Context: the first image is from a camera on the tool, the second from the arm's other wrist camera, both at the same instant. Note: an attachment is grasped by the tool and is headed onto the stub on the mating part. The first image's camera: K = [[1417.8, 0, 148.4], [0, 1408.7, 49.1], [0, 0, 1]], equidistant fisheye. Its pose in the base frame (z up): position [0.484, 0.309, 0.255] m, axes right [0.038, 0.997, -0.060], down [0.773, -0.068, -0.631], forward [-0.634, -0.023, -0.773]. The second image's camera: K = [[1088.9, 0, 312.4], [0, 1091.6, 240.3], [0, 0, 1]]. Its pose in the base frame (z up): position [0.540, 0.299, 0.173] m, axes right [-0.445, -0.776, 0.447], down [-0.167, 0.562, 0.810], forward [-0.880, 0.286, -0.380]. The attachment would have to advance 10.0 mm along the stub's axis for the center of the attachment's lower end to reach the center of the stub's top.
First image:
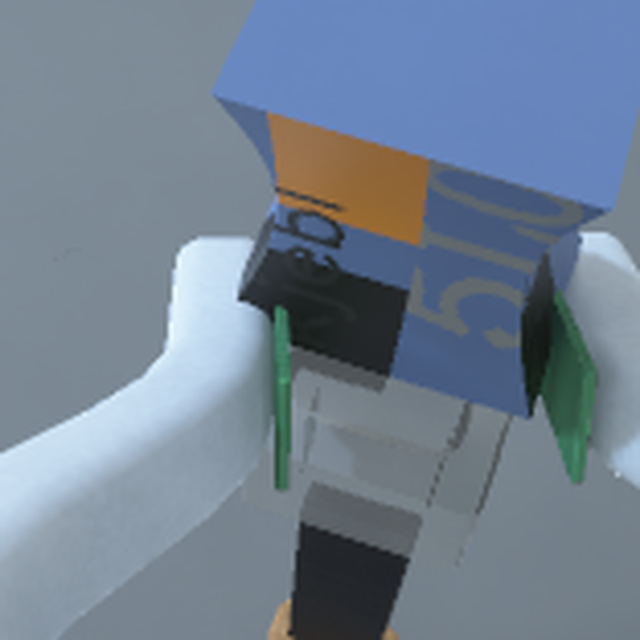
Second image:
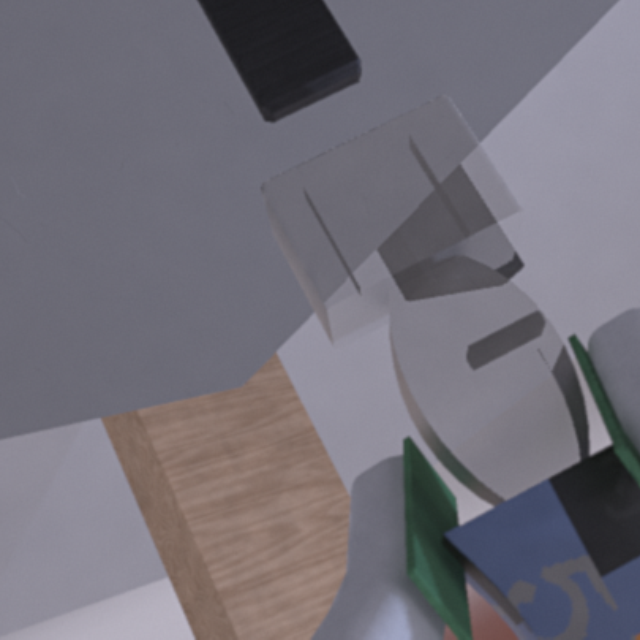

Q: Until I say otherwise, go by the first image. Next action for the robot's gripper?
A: It's lined up and straight, so push it straight on.

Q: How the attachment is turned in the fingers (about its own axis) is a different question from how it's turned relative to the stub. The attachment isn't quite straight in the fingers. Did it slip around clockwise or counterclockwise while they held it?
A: It slipped around clockwise, 21 degrees.

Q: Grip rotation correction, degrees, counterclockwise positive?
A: +21°
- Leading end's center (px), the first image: (369, 476)
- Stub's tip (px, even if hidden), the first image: (362, 512)
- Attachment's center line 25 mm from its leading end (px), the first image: (391, 367)
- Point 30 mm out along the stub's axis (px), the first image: (387, 393)
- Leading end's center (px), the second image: (357, 166)
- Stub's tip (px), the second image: (316, 97)
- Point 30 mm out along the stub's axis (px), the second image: (445, 317)
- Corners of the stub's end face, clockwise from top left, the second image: (270, 112), (359, 70), (360, 82), (273, 124)
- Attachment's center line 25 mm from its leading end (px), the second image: (470, 358)
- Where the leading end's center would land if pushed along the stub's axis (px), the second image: (316, 97)
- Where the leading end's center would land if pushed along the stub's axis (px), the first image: (362, 511)
